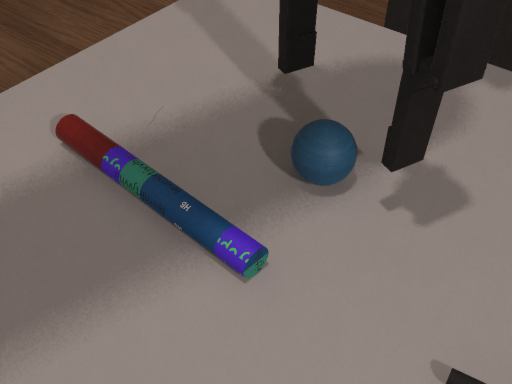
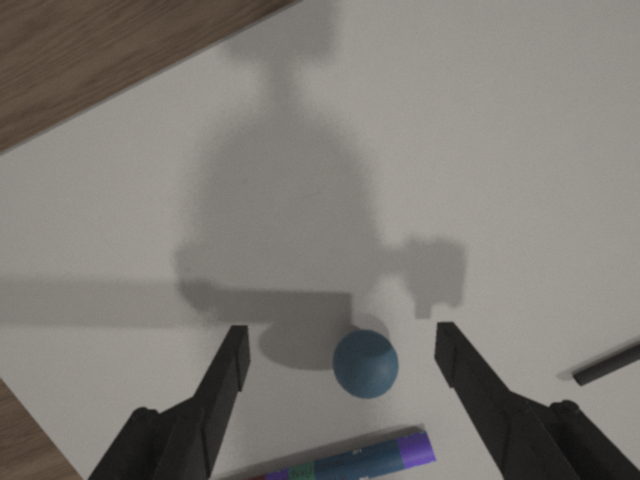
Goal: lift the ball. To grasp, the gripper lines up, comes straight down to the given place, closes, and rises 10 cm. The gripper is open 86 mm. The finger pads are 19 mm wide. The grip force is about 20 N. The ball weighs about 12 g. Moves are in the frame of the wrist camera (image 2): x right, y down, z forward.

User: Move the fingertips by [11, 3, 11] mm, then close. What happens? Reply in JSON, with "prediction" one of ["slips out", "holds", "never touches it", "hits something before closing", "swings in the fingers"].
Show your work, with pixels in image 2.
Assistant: Open fingertips: [275, 344] and [450, 341]
Their height above the table: 19 mm
Way in: clear.
The fingers overlap it by 13 mm from their tips.
Width at the pads: 30 mm
Once gripped, the pads press on it about 20° from head-on.
Weight: about 12 g
Center of mass: [365, 363], 10 mm horizontally from the middle of where it's gripped
The pads can hold that.
Answer: {"prediction": "holds"}

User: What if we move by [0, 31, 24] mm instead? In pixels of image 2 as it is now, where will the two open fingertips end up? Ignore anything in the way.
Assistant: [258, 388] and [420, 385]

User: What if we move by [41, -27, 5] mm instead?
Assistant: [337, 283] and [517, 280]

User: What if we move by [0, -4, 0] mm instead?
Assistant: [249, 335] and [435, 332]
